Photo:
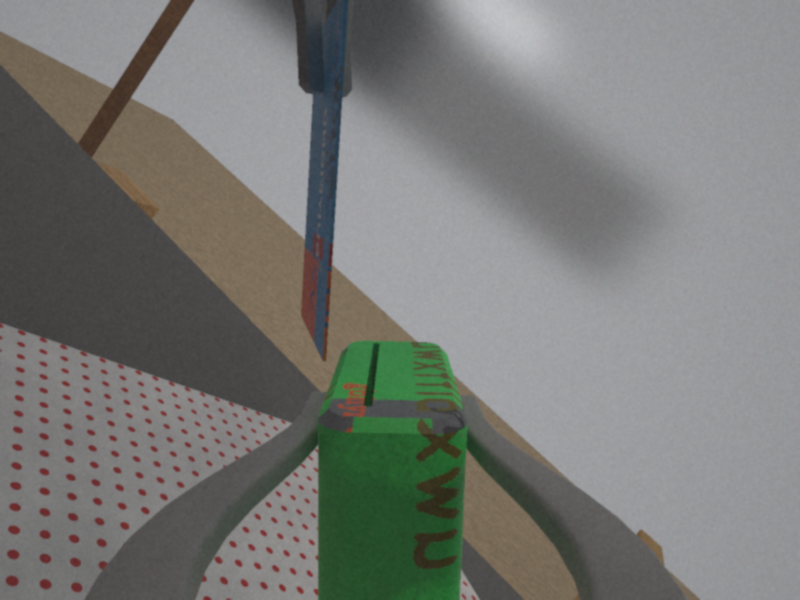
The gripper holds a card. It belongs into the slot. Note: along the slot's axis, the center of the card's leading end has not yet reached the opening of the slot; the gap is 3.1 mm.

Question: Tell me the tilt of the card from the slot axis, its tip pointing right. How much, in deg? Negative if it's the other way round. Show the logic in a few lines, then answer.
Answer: Tip at [311, 335]
50 mm back along its center line: [321, 156]
If it were straight, that would be at [311, 156]
The difference has a component of 10.5 px right
At about 3.7 px/mm, that's 10.5 / 3.7 = 2.8 mm
Its back end leans asin(2.8 / 50) = 3° that way, so its tip points left
Final answer: -3
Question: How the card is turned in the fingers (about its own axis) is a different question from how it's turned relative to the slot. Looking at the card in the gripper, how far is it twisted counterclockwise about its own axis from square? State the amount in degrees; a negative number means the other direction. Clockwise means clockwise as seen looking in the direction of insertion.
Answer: -30
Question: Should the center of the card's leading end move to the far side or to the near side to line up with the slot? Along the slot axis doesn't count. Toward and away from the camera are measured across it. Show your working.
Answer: Tip at [311, 335], slot at [372, 369]
Gap along the axis ≈ 3.1 mm
Pushed straight in, it lands at [311, 346]
Its miss has a component of 23.0 px to the far side
Scale that way ≈ 0.97 px/mm
Offset = 23.0 / 0.97 = 23.7 mm
Final answer: near side
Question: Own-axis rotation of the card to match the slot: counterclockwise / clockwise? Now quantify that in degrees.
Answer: clockwise, 14 degrees
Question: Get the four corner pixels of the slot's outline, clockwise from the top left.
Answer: [373, 343], [379, 343], [372, 405], [363, 405]
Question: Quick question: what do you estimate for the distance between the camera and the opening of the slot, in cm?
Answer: 15.8 cm
